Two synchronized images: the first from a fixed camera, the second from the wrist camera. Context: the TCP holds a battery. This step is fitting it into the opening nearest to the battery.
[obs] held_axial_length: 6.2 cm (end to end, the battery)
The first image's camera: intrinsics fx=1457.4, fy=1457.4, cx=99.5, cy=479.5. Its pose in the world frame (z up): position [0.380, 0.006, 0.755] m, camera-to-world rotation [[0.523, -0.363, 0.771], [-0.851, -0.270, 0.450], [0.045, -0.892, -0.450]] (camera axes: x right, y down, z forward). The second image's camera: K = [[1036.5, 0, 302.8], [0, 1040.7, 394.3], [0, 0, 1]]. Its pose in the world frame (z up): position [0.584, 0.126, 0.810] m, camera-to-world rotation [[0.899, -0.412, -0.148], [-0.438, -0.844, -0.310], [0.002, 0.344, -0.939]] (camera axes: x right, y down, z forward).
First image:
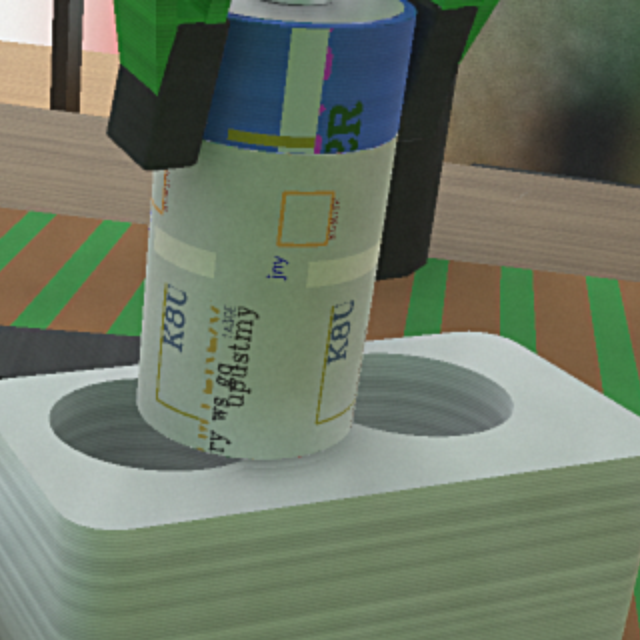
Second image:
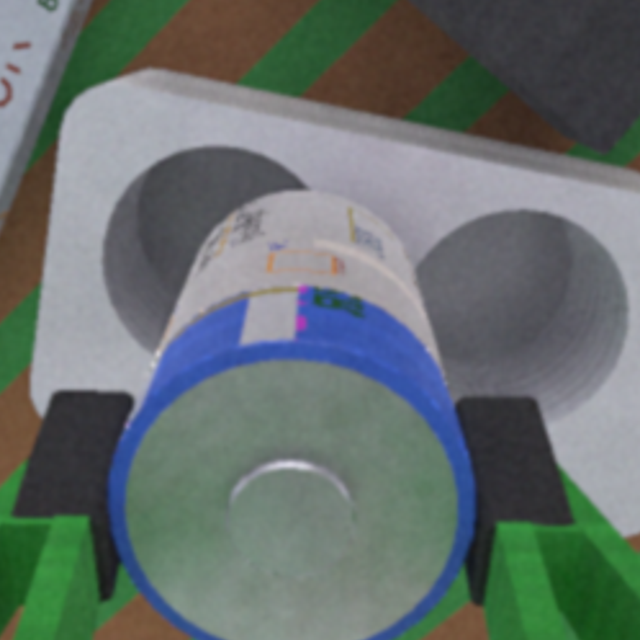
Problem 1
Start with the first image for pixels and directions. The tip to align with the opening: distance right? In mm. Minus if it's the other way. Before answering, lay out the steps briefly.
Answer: Tip at x=244, y=409, opening at x=159, y=421
Gap along the axis ≈ 1.7 mm
Pushed straight in, it lands at x=242, y=419
Its miss has a component of 82.7 px right
Scale that way ≈ 6.57 px/mm
Offset = 82.7 / 6.57 = 12.6 mm
Final answer: -12.6

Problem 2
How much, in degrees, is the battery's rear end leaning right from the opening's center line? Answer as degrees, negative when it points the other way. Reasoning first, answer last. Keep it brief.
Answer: Tip at x=244, y=409
50 mm back along its center line: x=281, y=80
If it were straight, that would be at x=276, y=76
The difference has a component of 4.8 px right
At about 7.36 px/mm, that's 4.8 / 7.36 = 0.7 mm
Its rear end leans asin(0.7 / 50) = 1° that way, so its tip points left
Final answer: 1

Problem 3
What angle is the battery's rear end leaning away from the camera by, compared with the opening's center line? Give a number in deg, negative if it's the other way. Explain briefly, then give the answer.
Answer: Tip at x=244, y=409
50 mm back along its center line: x=281, y=80
If it were straight, that would be at x=276, y=76
The difference has a component of 3.5 px closer to the camera
At about 1.46 px/mm, that's 3.5 / 1.46 = 2.4 mm
Its rear end leans asin(2.4 / 50) = 3° that way, so its tip points farther from the camera
Final answer: -3

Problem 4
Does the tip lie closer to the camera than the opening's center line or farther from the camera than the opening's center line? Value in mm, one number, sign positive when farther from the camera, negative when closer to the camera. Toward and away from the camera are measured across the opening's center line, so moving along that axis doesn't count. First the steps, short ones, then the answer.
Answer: The first image: tip at x=244, y=409, opening at x=159, y=421
The second image: tip at x=303, y=304, opening at x=219, y=266
Let g be the gap along the axis, d the offset away from the first image's camera, and s the offset to the right in the first image
s ≈ 12.6 mm
In the first image it looks 2.8 mm out along the axis: 0.91 g + 0.41 d - 0.01 s = 2.8
In the second image it looks 1.5 mm out along the axis: 0.24 g - 0.92 d + 0.32 s = 1.5
Solving: g = 1.8 mm, d = 3.2 mm
Final answer: 3.2
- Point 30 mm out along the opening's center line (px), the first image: x=173, y=230
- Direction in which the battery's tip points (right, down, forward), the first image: [-0.05, 0.87, 0.49]
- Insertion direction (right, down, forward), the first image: [-0.05, 0.89, 0.45]
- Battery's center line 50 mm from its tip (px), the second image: x=294, y=460
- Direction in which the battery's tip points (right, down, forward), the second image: [0.02, -0.39, 0.92]
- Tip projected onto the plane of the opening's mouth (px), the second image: x=302, y=301

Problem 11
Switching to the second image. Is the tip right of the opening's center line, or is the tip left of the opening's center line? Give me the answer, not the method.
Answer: Right

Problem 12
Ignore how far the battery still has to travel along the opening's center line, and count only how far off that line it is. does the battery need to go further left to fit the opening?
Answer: yes
